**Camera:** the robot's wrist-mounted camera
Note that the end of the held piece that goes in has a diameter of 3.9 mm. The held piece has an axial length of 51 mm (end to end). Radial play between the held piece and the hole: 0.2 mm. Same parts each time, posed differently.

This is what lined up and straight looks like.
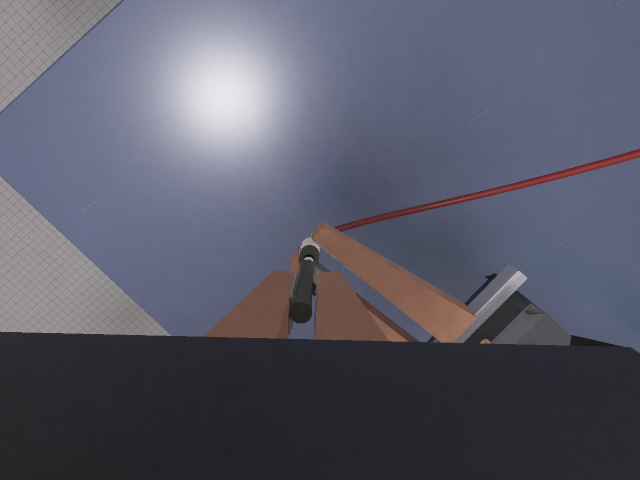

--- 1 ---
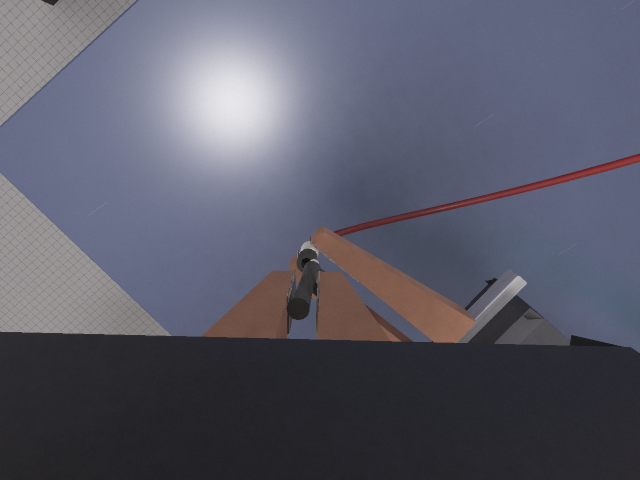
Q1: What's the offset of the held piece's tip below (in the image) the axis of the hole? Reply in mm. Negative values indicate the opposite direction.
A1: -0.6
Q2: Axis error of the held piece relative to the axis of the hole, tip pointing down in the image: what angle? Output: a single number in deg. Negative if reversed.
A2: +1.5
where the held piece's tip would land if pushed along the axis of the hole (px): (314, 261)

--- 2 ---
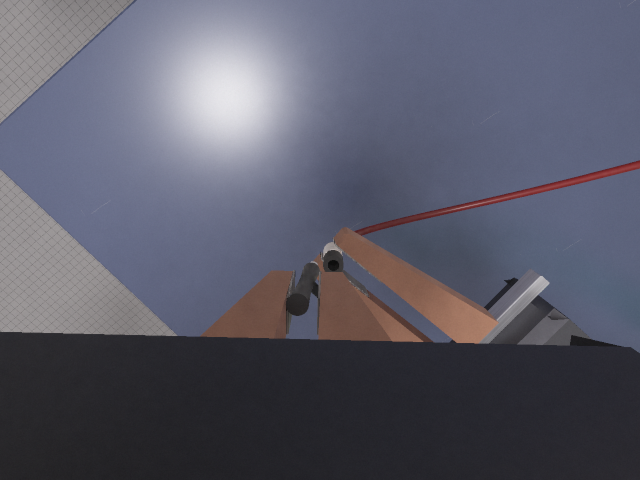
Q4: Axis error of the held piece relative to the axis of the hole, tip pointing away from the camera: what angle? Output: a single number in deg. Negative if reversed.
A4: +4.3
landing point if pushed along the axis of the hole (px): (313, 265)

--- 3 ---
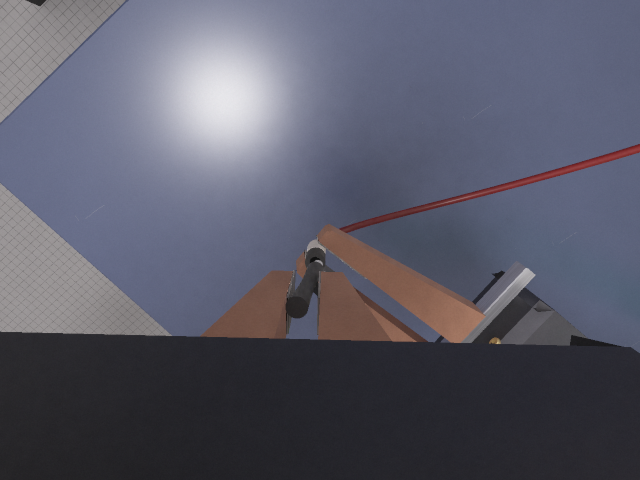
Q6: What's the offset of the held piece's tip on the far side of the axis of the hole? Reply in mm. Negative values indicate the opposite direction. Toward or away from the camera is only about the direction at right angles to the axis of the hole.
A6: +0.4
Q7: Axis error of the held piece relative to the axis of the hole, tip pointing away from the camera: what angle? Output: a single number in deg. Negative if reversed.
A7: +2.4
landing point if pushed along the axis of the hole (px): (317, 263)

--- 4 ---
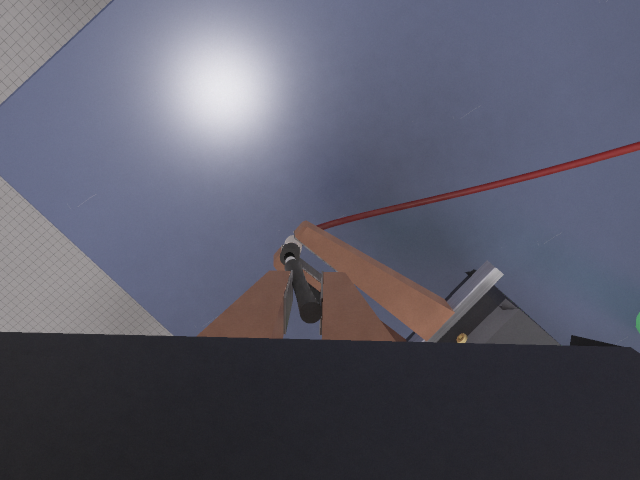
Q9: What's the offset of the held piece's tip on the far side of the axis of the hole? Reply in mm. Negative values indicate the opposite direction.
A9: -1.4
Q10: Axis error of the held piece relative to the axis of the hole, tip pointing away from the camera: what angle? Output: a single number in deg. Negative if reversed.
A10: +3.4
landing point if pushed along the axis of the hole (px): (292, 254)

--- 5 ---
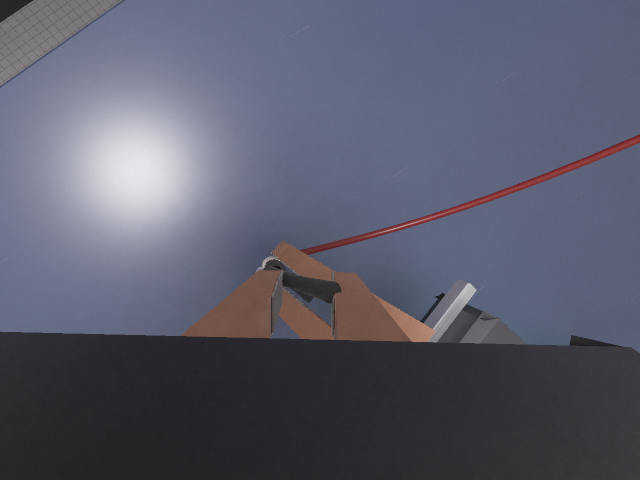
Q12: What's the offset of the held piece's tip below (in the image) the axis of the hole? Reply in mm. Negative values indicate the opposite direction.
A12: +0.1
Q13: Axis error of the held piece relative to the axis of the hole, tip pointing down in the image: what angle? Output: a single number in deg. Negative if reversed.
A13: -0.5
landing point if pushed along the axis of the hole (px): (260, 272)

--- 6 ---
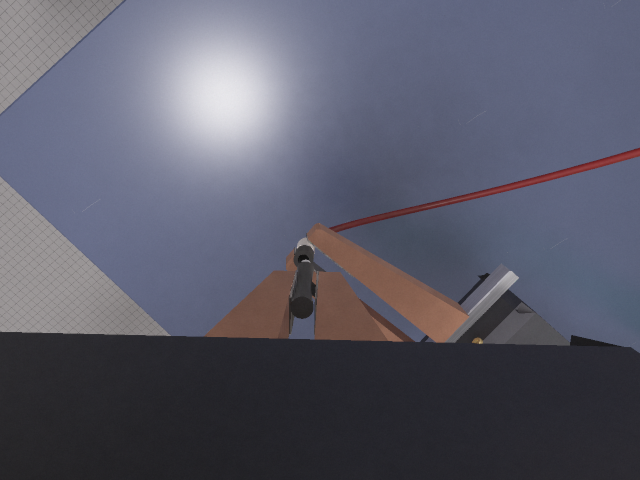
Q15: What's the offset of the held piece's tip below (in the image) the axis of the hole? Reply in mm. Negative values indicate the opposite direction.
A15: +0.2
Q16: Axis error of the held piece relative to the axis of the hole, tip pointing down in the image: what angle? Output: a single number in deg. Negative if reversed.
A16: +2.7
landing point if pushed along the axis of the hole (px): (306, 260)
